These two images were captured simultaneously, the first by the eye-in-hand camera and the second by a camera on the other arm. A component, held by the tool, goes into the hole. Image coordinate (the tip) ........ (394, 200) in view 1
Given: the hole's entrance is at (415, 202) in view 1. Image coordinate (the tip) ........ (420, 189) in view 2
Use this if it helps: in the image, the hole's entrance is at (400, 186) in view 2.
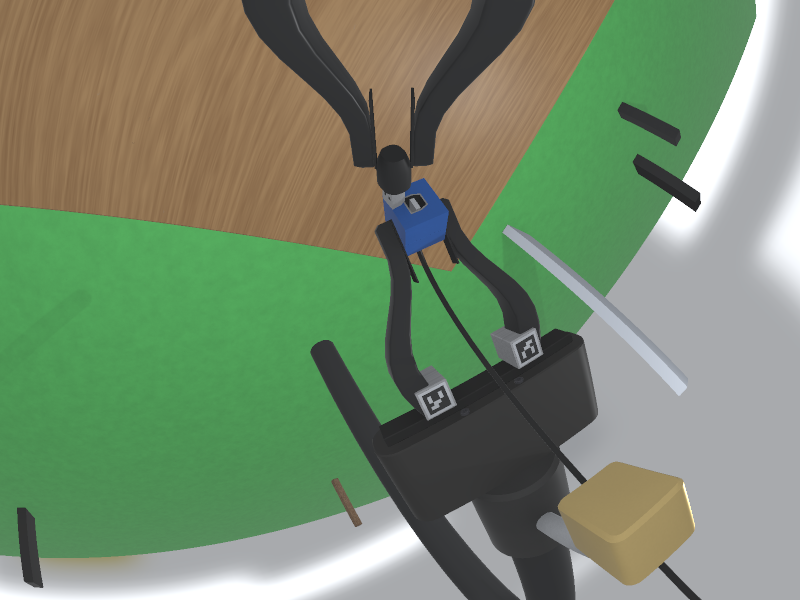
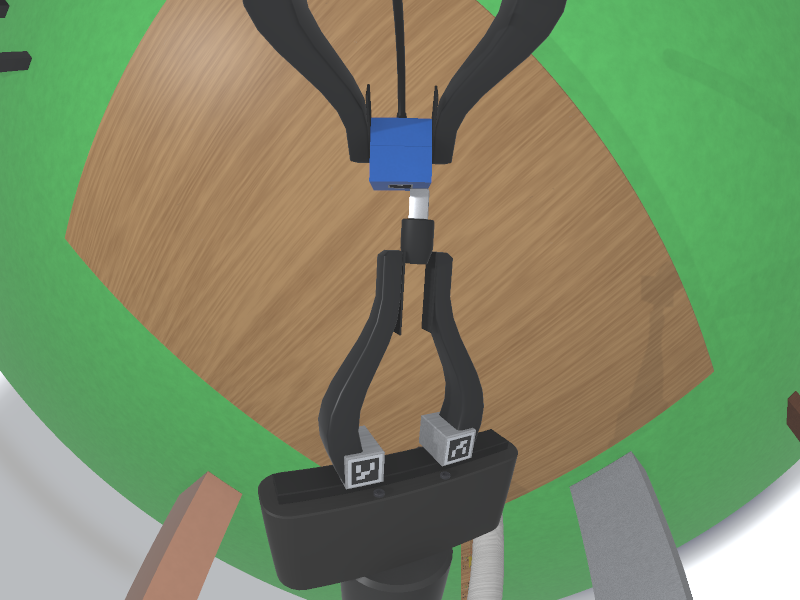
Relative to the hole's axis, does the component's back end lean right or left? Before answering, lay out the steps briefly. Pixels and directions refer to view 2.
Tip at (420, 189)
20 mm back along its center line: (417, 239)
If it were straight, that would be at (419, 239)
The difference has a component of 1.7 px left
At about 2.53 px/mm, that's 1.7 / 2.53 = 0.7 mm
Its back end leans asin(0.7 / 20) = 2° that way, so its tip points right
Answer: left
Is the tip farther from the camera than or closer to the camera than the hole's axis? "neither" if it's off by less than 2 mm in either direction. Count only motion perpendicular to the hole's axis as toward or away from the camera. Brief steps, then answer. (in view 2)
View 2: tip at (420, 189), hole at (400, 186)
View 1: tip at (394, 200), hole at (415, 202)
Let g be the gap along the axis, d the offset away from view 2's camera, and s the offset to the right in view 2
s ≈ 7.6 mm
In view 2 it looks 1.1 mm out along the axis: 0.99 g + 0.15 d = 1.1
In view 1 it looks 0.7 mm out along the axis: 0.61 g + 0.68 d - 0.4 s = 0.7
Solving: g = 0.3 mm, d = 5.2 mm
Answer: farther
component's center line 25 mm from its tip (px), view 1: (393, 161)
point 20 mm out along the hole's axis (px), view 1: (415, 172)
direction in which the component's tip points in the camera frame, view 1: [0.01, 0.40, 0.92]
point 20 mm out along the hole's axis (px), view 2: (399, 238)
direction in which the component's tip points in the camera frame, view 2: [0.05, -0.98, -0.18]
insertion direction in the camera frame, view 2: [0.02, -0.99, -0.16]
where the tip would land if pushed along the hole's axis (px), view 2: (420, 188)
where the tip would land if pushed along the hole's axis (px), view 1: (394, 201)
